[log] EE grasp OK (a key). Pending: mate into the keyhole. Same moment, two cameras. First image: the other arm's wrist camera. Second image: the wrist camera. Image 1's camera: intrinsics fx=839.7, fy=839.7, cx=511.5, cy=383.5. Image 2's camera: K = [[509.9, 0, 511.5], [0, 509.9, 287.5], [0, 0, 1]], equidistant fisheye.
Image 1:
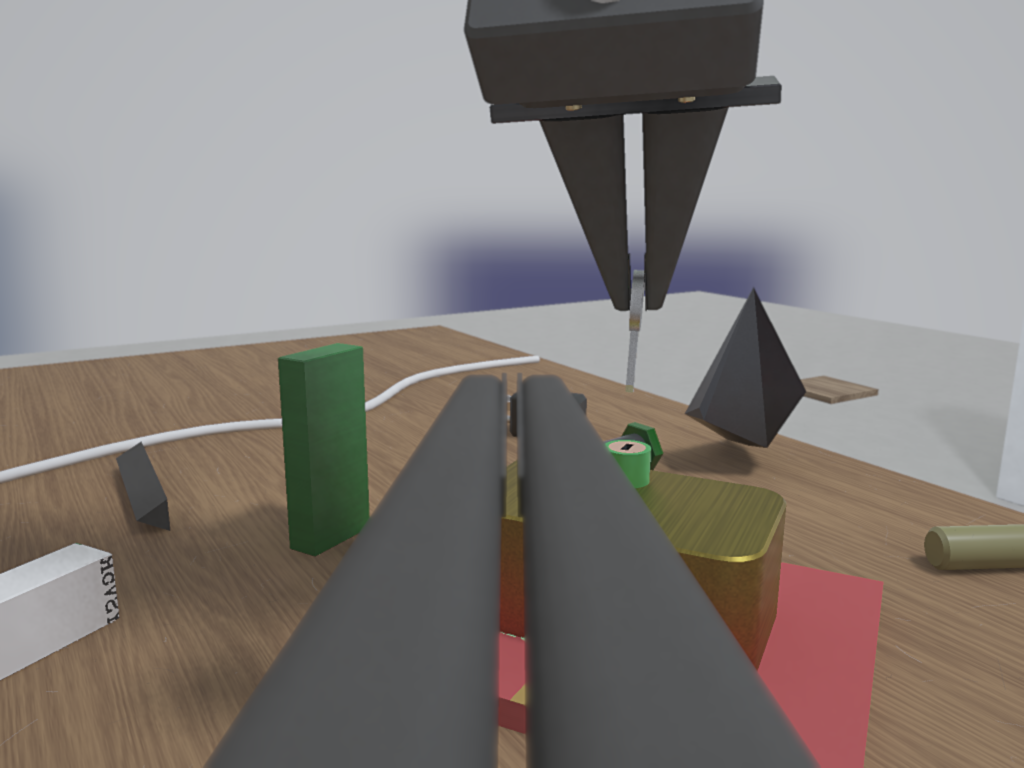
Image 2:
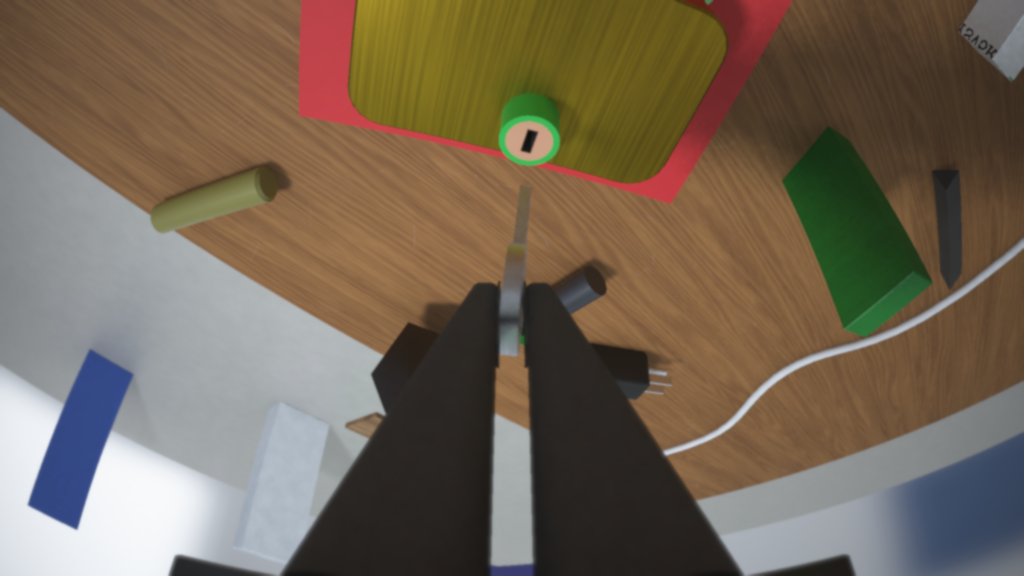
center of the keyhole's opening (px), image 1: (627, 447)
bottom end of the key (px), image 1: (629, 391)
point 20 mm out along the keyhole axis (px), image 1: (629, 395)
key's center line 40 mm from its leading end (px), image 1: (638, 282)
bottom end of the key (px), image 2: (526, 188)
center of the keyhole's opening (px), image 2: (529, 141)
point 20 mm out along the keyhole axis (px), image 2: (526, 185)
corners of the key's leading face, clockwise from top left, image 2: (520, 184), (531, 185), (531, 191), (520, 190)
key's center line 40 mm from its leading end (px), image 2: (510, 327)
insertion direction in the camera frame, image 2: [0.06, -0.77, 0.63]
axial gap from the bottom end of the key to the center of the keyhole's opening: 21.2 mm
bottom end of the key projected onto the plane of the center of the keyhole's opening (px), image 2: (529, 141)
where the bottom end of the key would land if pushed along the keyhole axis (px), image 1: (627, 447)
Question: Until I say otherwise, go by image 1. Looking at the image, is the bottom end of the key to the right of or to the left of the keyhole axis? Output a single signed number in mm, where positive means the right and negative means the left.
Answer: 0.0
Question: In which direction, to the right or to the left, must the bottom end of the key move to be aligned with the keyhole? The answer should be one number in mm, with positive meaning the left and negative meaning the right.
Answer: 0.0
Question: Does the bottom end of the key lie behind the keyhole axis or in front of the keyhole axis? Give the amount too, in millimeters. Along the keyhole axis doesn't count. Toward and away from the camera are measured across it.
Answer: behind, 0.1 mm
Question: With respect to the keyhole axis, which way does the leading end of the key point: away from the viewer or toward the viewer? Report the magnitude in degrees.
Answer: toward, 7°
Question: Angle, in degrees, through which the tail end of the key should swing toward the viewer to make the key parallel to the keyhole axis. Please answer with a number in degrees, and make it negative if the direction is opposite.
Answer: 7
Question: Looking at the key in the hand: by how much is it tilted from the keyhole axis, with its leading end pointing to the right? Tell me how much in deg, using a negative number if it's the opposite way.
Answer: -3
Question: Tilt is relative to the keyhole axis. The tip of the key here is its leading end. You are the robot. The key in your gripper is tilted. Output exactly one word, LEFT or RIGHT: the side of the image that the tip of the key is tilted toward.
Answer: LEFT
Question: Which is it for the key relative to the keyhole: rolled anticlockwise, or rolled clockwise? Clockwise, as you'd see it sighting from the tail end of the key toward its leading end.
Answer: anticlockwise
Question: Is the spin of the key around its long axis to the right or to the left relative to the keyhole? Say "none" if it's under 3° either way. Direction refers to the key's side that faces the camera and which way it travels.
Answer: right
